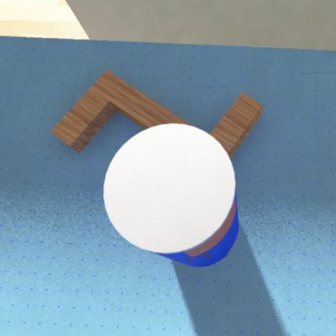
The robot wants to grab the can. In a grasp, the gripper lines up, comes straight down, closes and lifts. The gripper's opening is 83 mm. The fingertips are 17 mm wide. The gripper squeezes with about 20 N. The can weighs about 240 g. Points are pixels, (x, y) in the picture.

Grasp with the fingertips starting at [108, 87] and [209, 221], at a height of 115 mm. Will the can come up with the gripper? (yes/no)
no
